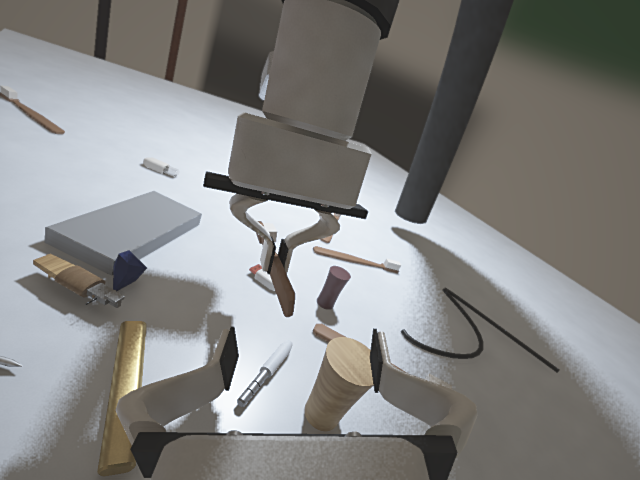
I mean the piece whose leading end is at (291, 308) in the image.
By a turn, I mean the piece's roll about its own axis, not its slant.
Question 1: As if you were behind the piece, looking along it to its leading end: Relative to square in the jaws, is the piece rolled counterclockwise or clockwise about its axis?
clockwise
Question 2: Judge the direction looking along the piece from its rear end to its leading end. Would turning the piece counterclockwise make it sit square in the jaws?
yes
